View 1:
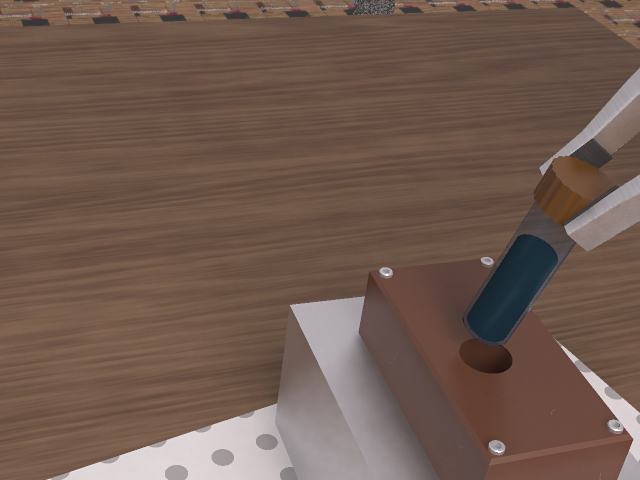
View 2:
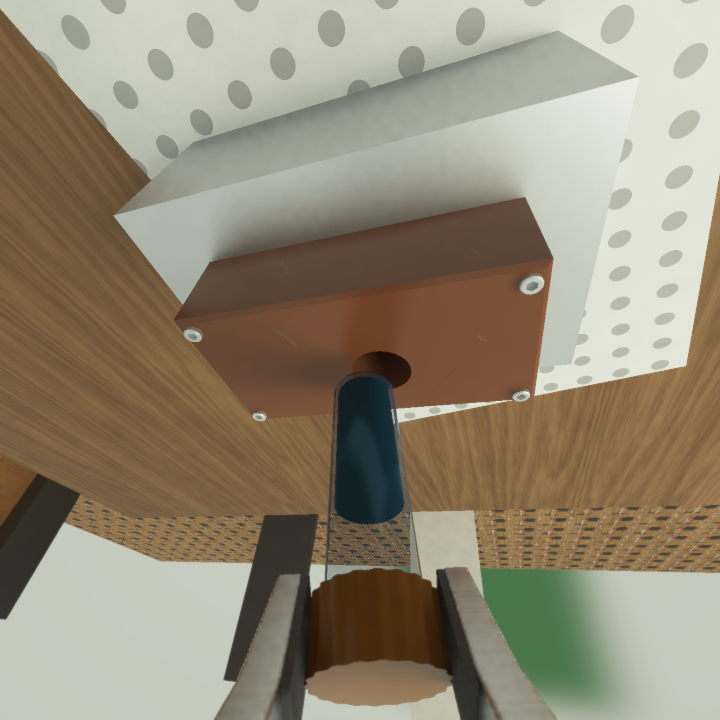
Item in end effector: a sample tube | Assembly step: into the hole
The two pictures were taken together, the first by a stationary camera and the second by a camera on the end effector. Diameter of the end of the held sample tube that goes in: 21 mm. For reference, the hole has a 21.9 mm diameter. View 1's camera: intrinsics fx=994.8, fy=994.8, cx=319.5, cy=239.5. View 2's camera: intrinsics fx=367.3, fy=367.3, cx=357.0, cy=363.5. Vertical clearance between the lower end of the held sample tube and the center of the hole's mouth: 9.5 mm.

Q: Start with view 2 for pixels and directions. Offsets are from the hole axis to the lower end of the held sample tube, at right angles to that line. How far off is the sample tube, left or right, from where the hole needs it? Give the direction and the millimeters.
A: 5.7 mm left
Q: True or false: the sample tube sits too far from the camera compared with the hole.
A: True
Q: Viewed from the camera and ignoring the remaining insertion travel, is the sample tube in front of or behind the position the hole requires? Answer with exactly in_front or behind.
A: behind
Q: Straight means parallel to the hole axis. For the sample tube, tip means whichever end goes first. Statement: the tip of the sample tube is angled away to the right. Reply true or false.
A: false
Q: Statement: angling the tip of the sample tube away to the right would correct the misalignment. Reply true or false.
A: true
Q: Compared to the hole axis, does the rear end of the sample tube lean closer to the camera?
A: Yes
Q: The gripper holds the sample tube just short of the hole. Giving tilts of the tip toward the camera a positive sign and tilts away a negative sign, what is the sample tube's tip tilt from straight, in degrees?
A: -14°
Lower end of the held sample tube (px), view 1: (485, 328)
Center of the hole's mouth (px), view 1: (485, 355)
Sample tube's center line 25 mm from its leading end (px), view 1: (513, 285)
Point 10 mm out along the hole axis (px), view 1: (491, 336)
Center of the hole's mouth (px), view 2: (381, 371)
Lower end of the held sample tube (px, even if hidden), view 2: (363, 393)
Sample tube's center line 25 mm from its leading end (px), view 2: (366, 447)
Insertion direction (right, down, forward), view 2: [0.09, -0.75, 0.66]
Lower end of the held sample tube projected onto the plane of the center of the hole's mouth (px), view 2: (365, 372)
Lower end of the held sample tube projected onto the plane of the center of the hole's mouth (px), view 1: (480, 346)
